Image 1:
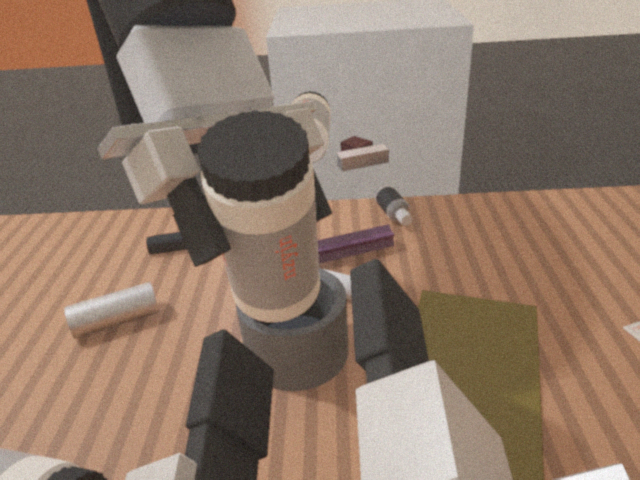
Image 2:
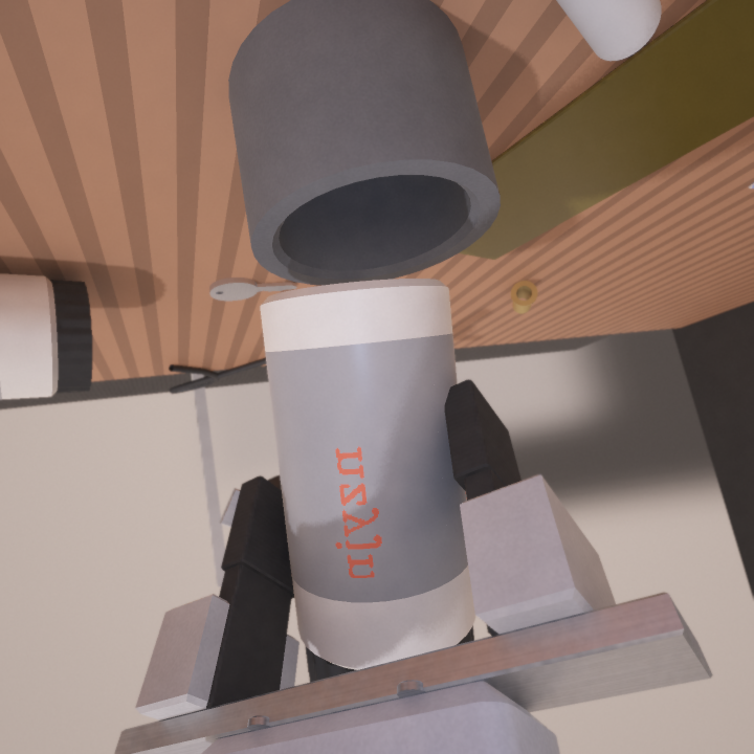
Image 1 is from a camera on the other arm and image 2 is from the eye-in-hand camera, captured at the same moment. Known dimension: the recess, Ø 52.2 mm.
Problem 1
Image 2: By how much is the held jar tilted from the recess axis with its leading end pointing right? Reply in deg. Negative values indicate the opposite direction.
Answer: +5
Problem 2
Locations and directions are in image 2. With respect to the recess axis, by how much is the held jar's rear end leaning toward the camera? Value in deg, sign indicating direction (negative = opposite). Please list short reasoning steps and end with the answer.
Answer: If it were straight, the held jar would be seen about 70° from end-on
It's seen about 85° from end-on
Its rear end leans 85 - 70 = 15° away from the camera, so its leading end points toward the camera
Answer: -15
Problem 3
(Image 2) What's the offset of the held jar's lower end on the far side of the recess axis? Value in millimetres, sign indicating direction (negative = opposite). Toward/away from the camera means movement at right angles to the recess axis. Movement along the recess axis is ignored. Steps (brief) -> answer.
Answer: Image 2: leading end at [354, 290], recess at [377, 236]
Image 1: leading end at [276, 286], recess at [291, 297]
Let g be the gap along the axis, d the offset away from image 2's camera, and s the offset to the right in image 2
s ≈ -8.8 mm
In image 2 it looks 12.7 mm out along the axis: 0.9 g + 0.43 d + 0.01 s = 12.7
In image 1 it looks 7.2 mm out along the axis: 0.78 g - 0.6 d + 0.18 s = 7.2
Solving: g = 13.1 mm, d = 2.4 mm
Answer: +2.4
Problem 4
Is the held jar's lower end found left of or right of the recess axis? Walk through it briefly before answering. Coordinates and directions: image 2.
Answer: Leading end at [354, 290], recess at [377, 236]
Gap along the axis ≈ 13.1 mm
Pushed straight in, it lands at [346, 246]
Its miss has a component of 32.2 px left
Scale that way ≈ 3.66 px/mm
Offset = 32.2 / 3.66 = 8.8 mm
Answer: Left
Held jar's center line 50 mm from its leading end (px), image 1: [267, 229]
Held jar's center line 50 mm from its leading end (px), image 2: [372, 470]
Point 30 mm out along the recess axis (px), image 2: [397, 342]
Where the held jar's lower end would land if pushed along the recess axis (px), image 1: [278, 304]
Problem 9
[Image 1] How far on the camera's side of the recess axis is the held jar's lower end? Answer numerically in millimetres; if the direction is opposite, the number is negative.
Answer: +4.6
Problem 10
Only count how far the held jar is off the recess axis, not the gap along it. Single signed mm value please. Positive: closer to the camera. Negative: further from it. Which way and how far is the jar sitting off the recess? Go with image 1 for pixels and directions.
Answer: 4.6
